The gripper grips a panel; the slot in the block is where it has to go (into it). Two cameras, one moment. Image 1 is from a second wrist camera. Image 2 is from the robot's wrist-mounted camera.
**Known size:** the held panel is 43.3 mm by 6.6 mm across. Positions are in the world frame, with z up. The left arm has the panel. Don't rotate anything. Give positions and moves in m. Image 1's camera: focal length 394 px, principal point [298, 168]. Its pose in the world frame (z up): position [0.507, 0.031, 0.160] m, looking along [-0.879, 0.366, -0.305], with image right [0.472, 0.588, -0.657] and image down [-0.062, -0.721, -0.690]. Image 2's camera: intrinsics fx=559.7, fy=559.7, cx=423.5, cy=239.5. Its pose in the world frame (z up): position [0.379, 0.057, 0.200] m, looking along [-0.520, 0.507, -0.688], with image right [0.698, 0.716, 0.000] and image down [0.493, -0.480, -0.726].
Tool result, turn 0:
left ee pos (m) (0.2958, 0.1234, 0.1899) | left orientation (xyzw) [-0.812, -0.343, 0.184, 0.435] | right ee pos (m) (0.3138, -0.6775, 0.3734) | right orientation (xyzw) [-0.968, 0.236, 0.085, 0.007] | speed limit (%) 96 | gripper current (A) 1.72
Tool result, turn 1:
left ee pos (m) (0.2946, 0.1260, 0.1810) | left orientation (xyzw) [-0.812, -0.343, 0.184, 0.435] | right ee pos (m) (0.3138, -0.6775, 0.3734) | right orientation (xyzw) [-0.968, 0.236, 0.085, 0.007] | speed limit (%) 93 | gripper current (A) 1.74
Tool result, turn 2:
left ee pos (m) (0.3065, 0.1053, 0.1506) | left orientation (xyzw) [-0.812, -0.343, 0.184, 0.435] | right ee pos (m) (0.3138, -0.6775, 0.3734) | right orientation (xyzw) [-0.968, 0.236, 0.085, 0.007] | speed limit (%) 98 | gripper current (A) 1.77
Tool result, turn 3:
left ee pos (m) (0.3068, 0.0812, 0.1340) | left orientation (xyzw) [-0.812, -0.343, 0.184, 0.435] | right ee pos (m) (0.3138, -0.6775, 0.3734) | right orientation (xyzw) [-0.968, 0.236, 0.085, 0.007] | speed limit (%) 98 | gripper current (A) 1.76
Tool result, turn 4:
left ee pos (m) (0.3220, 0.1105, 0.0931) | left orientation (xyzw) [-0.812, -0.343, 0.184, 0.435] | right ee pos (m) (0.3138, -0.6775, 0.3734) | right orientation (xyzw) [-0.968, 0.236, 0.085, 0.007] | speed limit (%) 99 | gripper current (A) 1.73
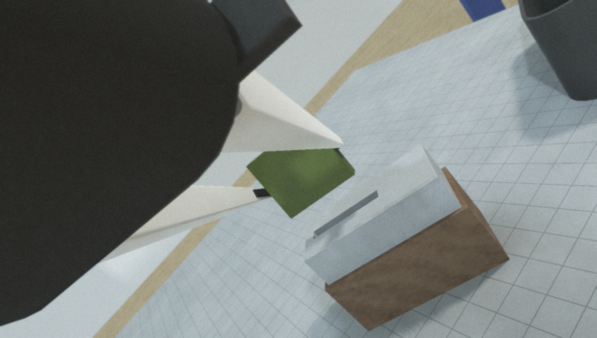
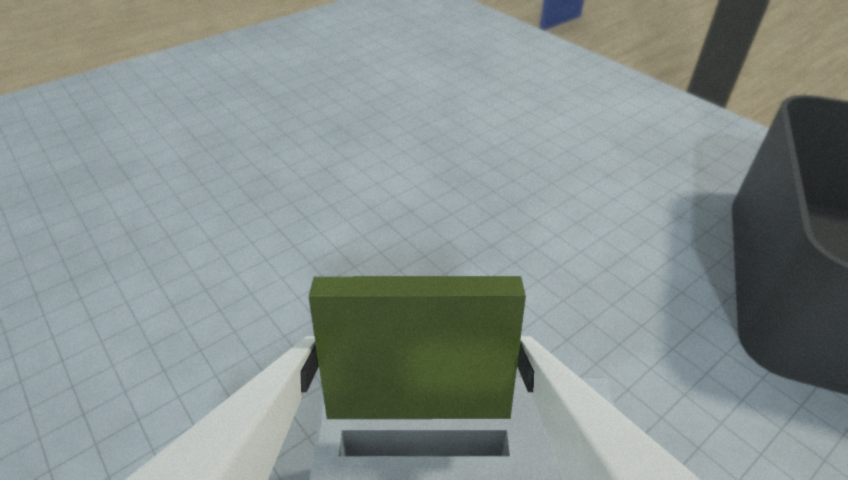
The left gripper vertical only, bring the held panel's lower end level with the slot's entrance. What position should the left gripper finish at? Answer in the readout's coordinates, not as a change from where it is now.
(0.3220, 0.1105, 0.0762)
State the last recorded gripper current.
1.73 A
